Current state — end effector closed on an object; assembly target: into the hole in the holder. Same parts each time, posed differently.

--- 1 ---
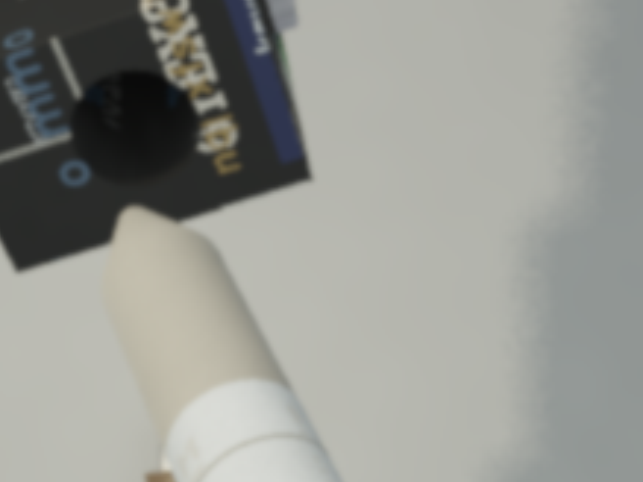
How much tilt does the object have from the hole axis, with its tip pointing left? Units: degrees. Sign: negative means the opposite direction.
13
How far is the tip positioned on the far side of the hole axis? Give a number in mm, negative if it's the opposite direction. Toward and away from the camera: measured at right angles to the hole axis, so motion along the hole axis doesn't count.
3.4
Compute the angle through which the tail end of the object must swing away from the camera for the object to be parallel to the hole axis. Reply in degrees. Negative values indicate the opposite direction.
0

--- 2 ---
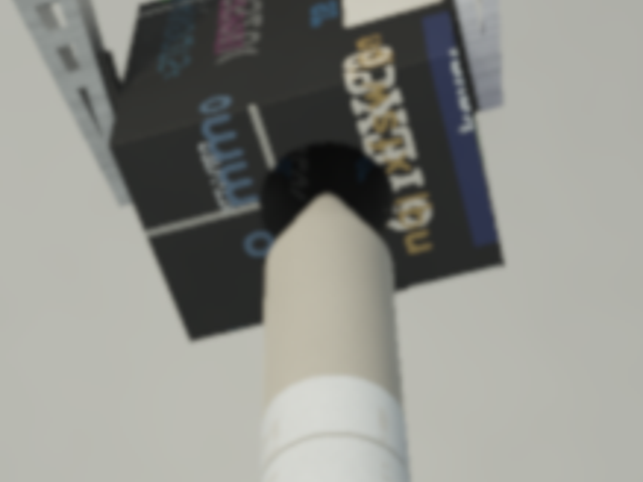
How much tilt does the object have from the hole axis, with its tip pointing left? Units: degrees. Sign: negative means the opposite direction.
0
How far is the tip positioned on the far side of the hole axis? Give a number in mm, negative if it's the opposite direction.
-0.2
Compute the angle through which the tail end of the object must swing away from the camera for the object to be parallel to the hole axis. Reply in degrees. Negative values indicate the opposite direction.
-3

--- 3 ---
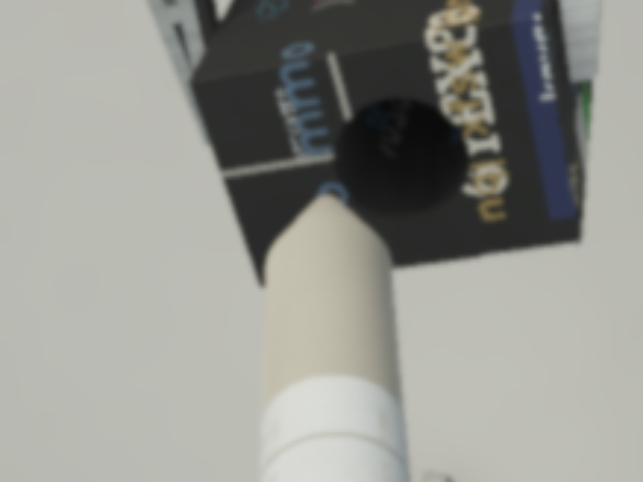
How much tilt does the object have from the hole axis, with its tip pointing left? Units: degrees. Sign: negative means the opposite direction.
11
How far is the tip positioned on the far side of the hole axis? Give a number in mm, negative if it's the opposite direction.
8.2
